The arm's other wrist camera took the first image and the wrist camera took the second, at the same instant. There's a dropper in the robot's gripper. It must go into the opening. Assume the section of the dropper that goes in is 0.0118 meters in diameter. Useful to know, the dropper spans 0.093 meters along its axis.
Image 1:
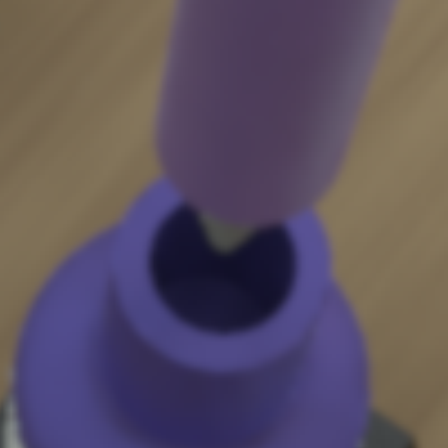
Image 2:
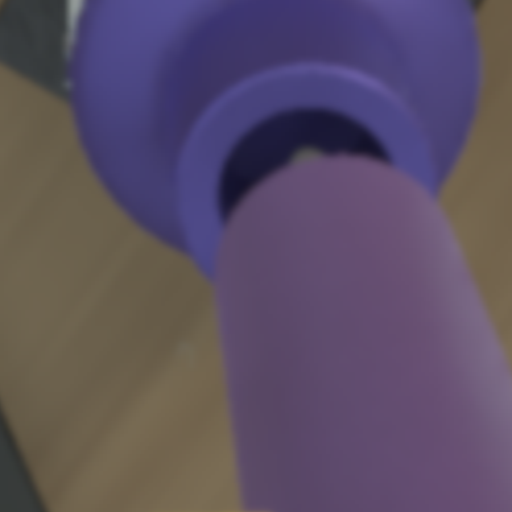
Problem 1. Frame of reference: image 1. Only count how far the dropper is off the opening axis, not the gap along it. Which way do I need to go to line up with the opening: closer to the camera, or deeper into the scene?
Closer to the camera.
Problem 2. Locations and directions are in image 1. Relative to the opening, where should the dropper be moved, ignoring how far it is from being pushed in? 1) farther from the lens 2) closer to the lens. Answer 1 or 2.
2
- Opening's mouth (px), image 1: (223, 262)
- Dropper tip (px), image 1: (224, 237)
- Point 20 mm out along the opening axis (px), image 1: (245, 177)
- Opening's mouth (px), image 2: (307, 194)
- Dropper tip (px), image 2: (307, 165)
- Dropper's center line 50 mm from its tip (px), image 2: (381, 438)
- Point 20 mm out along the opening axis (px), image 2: (331, 287)
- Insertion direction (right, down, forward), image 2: [-0.14, -0.19, 0.97]
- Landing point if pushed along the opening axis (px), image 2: (307, 164)
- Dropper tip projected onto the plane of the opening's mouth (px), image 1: (224, 237)
